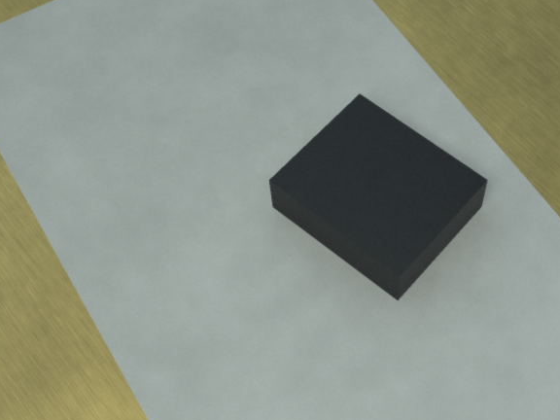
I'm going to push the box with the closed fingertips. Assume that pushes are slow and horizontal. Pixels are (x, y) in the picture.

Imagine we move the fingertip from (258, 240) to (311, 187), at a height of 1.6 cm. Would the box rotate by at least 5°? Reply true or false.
true
